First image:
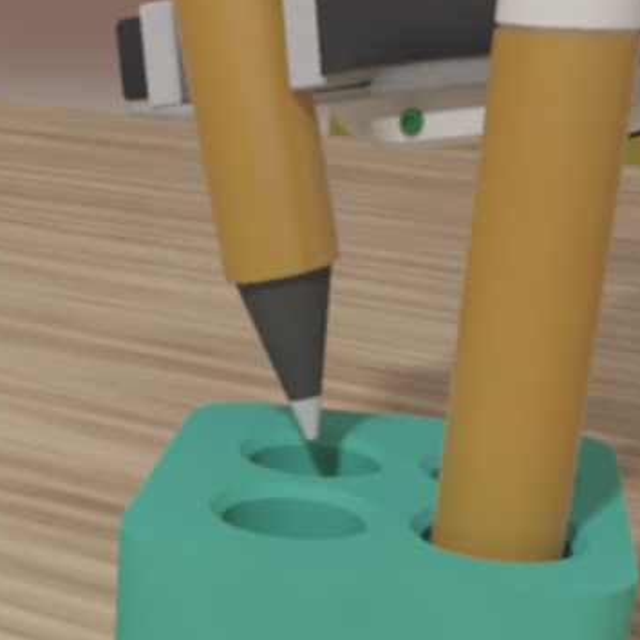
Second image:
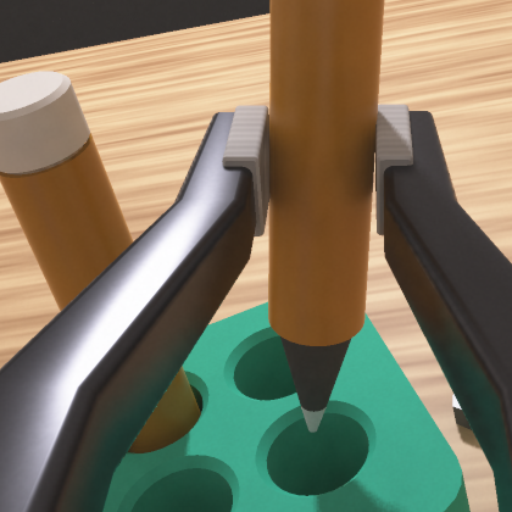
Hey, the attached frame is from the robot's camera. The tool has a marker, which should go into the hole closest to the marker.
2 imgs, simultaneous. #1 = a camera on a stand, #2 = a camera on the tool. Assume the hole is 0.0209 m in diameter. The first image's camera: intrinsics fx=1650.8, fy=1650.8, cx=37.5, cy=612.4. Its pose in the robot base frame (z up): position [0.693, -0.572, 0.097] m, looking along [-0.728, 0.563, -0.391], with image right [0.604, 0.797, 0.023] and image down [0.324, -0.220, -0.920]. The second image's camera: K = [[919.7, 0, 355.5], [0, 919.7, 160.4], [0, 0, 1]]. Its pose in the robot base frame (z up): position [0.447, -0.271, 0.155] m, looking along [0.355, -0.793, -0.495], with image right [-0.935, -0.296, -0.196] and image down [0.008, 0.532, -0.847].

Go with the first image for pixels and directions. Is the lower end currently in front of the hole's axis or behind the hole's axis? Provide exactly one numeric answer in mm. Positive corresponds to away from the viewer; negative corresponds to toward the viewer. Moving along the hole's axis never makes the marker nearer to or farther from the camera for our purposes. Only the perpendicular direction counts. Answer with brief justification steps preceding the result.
The first image: lower end at [311, 437], hole at [315, 453]
The second image: lower end at [312, 429], hole at [315, 446]
Let g be the gap along the axis, d the offset away from the first image's camera, and s the offset to the right in the first image
s ≈ -0.7 mm
In the first image it looks 2.4 mm out along the axis: 0.96 g + 0.29 d = 2.4
In the second image it looks 3.2 mm out along the axis: 0.7 g - 0.7 d - 0.12 s = 3.2
Solving: g = 3.0 mm, d = -1.5 mm
=> -1.5
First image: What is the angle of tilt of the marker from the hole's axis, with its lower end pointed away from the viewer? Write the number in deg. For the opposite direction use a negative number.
-2
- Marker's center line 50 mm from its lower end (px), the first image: [255, 114]
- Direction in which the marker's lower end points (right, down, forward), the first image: [0.22, 0.92, 0.31]
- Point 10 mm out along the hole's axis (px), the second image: [304, 410]
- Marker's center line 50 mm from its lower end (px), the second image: [320, 207]
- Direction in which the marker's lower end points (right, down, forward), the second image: [-0.05, 0.90, 0.44]
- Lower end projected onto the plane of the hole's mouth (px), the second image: [316, 439]
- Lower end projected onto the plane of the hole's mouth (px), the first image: [310, 455]
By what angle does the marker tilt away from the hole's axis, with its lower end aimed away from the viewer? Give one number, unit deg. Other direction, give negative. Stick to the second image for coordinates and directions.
-1
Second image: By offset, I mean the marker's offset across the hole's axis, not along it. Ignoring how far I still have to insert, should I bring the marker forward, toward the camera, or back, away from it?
I should bring it forward.
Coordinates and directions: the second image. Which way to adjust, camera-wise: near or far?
Near.
